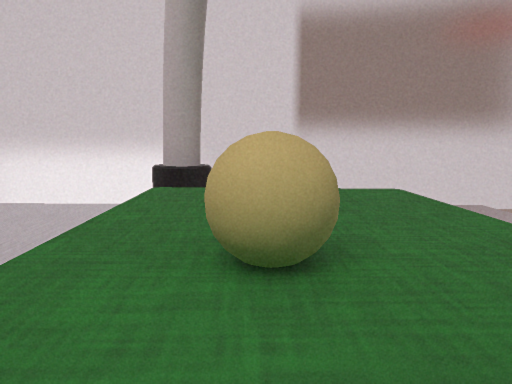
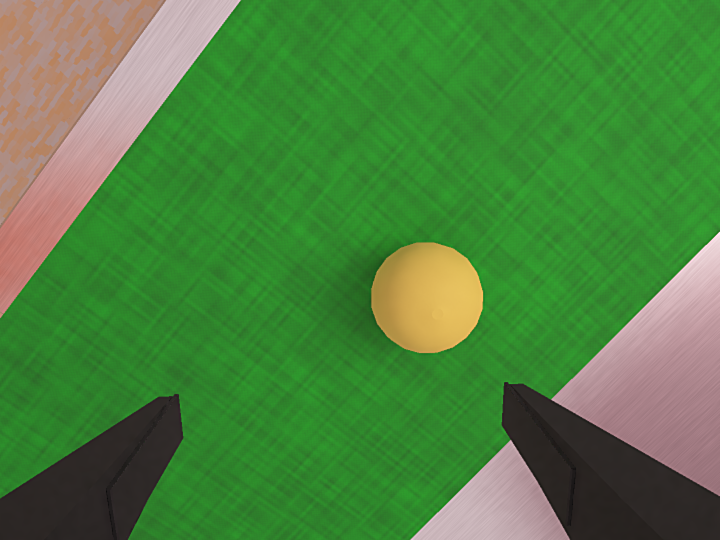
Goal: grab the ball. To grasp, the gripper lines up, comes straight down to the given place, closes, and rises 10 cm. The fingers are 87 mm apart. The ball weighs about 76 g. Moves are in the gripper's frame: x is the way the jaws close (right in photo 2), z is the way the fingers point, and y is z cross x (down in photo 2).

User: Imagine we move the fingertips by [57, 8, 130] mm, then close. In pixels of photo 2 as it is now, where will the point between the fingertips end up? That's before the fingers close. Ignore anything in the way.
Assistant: [444, 300]

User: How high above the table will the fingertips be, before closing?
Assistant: 39 mm

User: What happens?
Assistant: It's held firmly, and lifts cleanly.
